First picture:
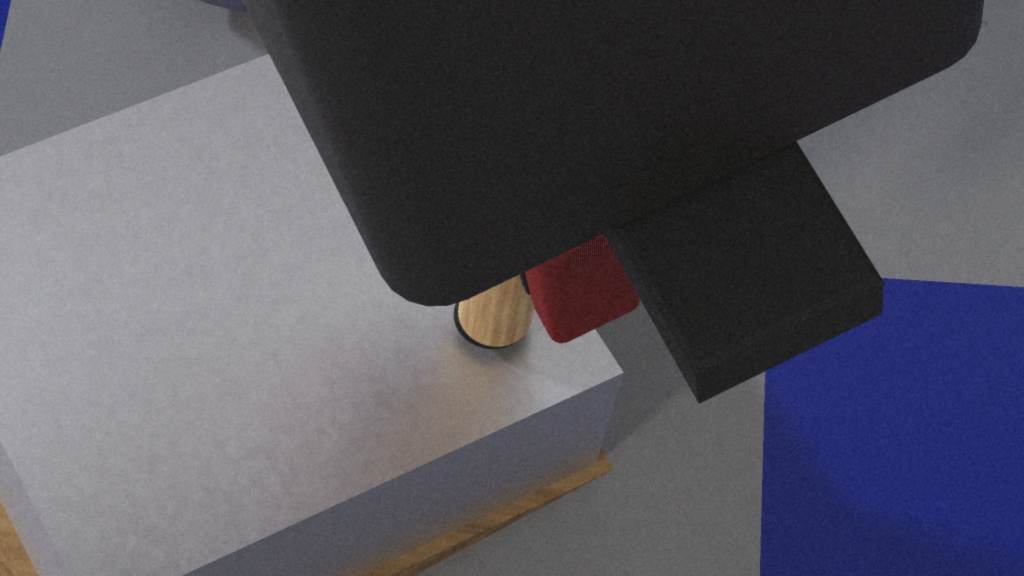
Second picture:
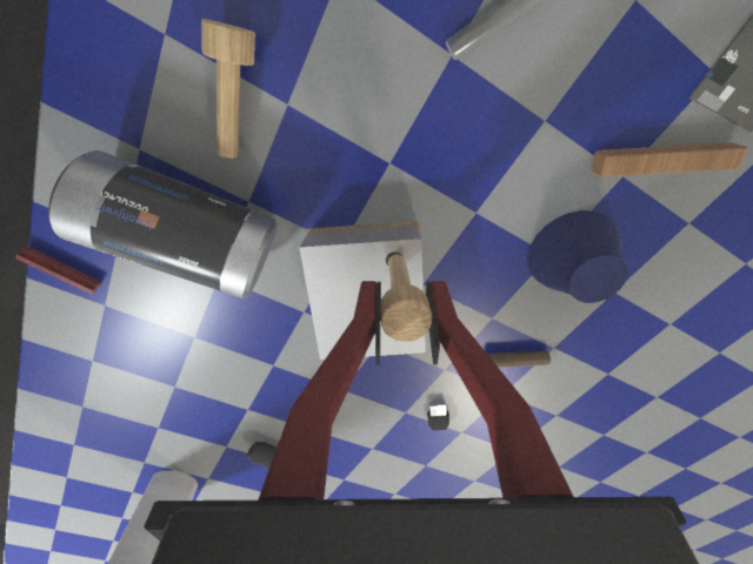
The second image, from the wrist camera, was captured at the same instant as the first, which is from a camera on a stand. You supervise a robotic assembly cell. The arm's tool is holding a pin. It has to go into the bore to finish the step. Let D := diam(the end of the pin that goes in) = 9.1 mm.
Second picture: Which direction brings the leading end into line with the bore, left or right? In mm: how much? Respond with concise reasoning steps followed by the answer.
Leading end at (396, 262), bore at (394, 260)
Gap along the axis ≈ 2.6 mm
Pushed straight in, it lands at (396, 260)
Its miss has a component of 2.1 px right
Scale that way ≈ 1.95 px/mm
Offset = 2.1 / 1.95 = 1.1 mm
So: left, 1.1 mm
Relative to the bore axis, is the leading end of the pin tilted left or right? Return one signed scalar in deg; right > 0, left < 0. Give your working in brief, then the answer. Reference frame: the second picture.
Leading end at (396, 262)
50 mm back along its center line: (406, 318)
If it were straight, that would be at (401, 315)
The difference has a component of 5.2 px right
At about 2.61 px/mm, that's 5.2 / 2.61 = 2.0 mm
Its rear end leans asin(2.0 / 50) = 2° that way, so its leading end points left
So: -2
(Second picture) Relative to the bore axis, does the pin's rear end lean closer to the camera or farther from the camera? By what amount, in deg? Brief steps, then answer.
If it were straight, the pin would be seen about 24° from end-on
It's seen about 26° from end-on
Its rear end leans 26 - 24 = 2° farther from the camera, so its leading end points closer to the camera
So: farther, 2°
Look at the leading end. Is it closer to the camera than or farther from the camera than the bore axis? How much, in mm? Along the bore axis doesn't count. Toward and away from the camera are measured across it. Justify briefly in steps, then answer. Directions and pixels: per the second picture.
The second picture: leading end at (396, 262), bore at (394, 260)
The first picture: leading end at (495, 313), bore at (491, 316)
Let g be the gap along the axis, d the offset away from the second picture's camera, and s the offset to the right in the second picture
s ≈ 1.1 mm
In the second picture it looks 1.3 mm out along the axis: 0.4 g + 0.92 d - 0.01 s = 1.3
In the first picture it looks 0.4 mm out along the axis: 0.52 g - 0.54 d - 0.66 s = 0.4
Solving: g = 2.5 mm, d = 0.3 mm
So: farther, 0.3 mm
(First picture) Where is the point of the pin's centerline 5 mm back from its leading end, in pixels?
(499, 293)
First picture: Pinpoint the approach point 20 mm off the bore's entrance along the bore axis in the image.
(508, 227)
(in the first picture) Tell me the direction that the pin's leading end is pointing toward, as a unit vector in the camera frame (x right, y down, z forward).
[-0.10, 0.48, 0.87]
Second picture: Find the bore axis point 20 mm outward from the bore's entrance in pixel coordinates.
(395, 277)
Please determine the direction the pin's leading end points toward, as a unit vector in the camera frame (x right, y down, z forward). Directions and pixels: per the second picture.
[-0.06, -0.44, 0.89]
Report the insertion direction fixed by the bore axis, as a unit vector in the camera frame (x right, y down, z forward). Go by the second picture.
[-0.02, -0.42, 0.91]
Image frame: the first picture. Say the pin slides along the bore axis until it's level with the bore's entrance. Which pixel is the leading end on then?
(493, 324)
